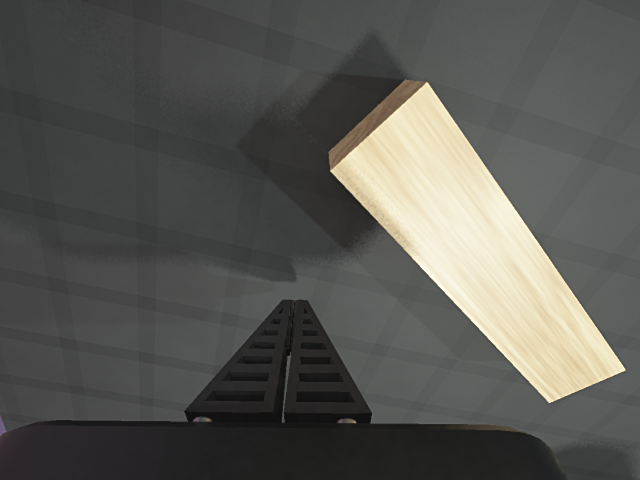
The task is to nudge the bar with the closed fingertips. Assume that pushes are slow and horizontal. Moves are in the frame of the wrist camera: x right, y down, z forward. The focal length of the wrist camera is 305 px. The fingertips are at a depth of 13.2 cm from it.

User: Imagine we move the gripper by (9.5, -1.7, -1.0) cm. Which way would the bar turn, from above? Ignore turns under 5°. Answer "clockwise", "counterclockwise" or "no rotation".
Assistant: no rotation

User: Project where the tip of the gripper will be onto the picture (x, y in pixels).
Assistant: (531, 266)
